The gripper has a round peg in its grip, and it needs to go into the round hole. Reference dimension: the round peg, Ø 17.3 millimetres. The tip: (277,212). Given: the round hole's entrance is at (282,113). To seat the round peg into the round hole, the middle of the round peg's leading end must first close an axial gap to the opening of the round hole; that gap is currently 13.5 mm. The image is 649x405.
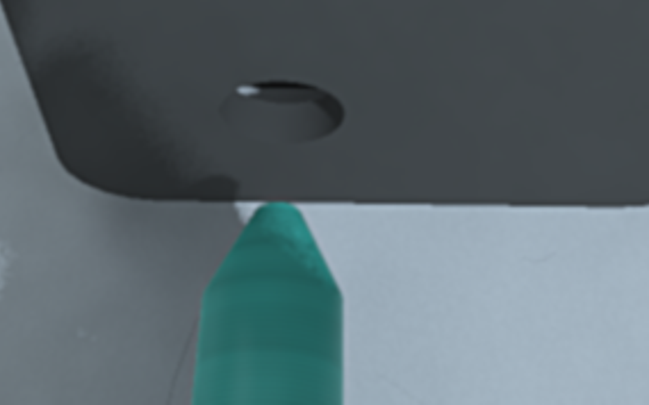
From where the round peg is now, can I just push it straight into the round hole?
Yes. It's lined up and straight, so guide it straight in.

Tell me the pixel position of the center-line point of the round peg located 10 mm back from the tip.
(273,296)

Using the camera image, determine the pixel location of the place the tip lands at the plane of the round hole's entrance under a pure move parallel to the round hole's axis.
(283,113)

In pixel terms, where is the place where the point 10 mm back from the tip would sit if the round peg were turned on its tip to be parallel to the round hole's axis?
(273,296)
